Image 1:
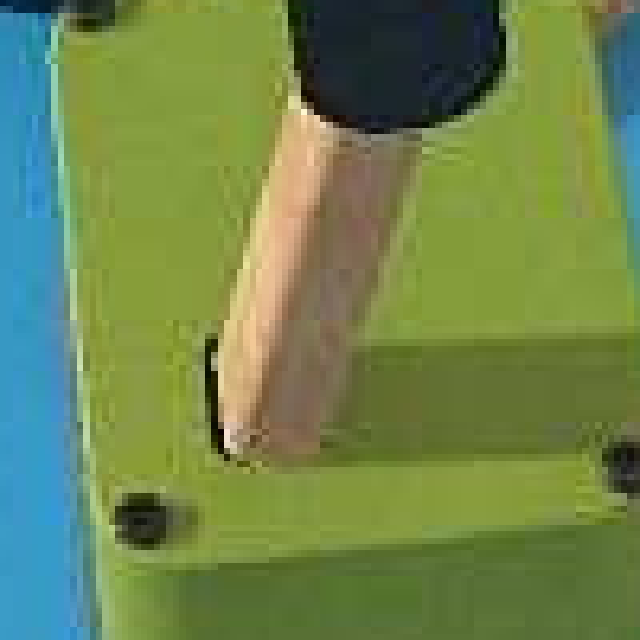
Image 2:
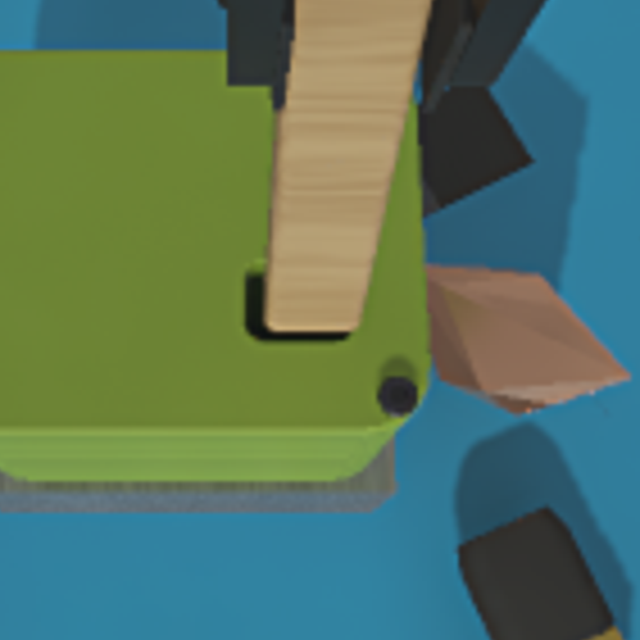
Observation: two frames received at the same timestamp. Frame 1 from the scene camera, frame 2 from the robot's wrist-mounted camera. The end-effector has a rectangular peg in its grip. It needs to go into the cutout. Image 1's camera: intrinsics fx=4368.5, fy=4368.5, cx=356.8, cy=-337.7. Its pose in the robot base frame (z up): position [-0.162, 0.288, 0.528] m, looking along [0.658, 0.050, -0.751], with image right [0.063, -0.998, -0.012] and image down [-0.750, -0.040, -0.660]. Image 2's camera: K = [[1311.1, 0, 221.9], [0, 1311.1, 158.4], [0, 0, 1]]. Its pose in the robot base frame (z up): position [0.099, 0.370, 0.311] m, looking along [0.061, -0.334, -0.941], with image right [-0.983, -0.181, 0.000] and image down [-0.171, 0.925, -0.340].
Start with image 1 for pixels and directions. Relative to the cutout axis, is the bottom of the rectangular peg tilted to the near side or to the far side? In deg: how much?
near side, 1 degree

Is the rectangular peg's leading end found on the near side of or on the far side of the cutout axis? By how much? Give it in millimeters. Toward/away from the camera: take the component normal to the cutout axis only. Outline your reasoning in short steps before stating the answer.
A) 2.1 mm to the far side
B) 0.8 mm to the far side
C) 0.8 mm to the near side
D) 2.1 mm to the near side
Image 1: bottom at (267, 402), cutout at (266, 392)
Image 2: bottom at (312, 298), cutout at (298, 300)
Let g be the gap along the axis, d the offset away from image 1's camera, and s the offset to the right in image 1
s ≈ 0.1 mm
In image 1 it looks -1.1 mm out along the axis: 0.53 g + 0.85 d = -1.1
In image 2 it looks 2.0 mm across the axis (right is positive): -0.98 d - 0.18 s = 2.0
Solving: g = 1.2 mm, d = -2.1 mm
Final answer: D

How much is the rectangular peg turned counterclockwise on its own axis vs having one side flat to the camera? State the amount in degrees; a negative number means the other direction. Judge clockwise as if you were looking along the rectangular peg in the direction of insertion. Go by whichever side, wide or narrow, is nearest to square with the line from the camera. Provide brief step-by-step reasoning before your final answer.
Across its bottom, its midline runs from (219, 402) to (315, 402)
Square to the camera, that would run from (221, 387) to (314, 417)
So it's rolled about 21° counterclockwise
Final answer: +21

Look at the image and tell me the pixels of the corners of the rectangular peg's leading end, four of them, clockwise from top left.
(213, 345), (308, 345), (323, 460), (226, 460)

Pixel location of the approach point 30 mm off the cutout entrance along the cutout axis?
(258, 240)

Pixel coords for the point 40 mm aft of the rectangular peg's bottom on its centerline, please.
(332, 193)

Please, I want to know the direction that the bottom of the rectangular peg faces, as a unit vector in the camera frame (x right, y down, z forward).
[-0.18, 0.67, 0.72]

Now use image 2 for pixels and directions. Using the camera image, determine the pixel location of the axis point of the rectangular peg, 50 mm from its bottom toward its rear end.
(336, 126)

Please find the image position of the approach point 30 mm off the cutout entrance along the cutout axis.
(310, 248)

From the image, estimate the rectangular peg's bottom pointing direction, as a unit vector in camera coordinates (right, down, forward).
[0.00, 0.52, 0.86]

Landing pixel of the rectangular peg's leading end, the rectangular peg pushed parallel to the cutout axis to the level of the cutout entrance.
(311, 300)

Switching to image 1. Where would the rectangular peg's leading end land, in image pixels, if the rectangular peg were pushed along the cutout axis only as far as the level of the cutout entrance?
(268, 408)
